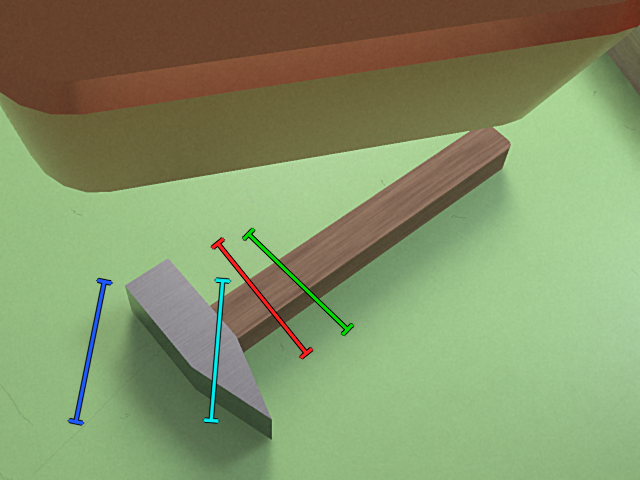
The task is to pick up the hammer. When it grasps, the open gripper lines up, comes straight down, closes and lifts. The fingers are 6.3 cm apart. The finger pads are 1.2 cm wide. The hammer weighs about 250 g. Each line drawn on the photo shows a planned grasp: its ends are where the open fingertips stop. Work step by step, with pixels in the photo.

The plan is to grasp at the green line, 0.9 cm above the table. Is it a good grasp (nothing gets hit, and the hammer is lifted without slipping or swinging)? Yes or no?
Open fingertips: [248, 234] and [347, 329]
Way in: clear.
The fingers overlap it by 0.7 cm from their tips.
Width at the pads: 1.9 cm
Once gripped, the pads press on it head-on.
Weight: about 250 g
Center of mass: [218, 325], 3.9 cm horizontally from the middle of where it's gripped
The pads can hold that.
Answer: Yes
